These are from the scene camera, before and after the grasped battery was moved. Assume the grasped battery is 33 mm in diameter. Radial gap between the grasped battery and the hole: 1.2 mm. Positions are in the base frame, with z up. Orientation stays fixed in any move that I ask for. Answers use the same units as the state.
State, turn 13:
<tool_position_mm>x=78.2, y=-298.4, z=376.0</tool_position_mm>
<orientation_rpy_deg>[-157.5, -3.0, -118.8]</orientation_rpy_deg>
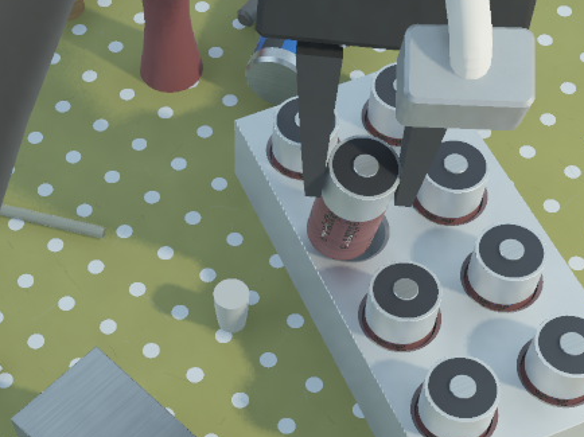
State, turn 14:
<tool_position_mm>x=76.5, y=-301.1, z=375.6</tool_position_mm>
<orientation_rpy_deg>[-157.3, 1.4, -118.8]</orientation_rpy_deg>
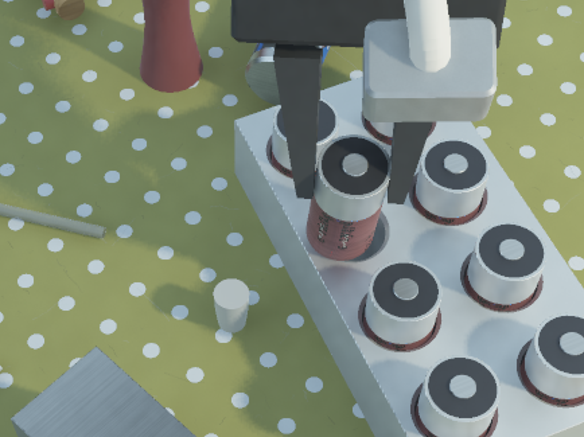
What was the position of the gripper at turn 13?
x=78.2, y=-298.4, z=376.0
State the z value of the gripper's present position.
375.6
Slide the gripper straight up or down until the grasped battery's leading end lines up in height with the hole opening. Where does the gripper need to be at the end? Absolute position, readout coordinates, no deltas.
x=76.5, y=-301.1, z=373.7
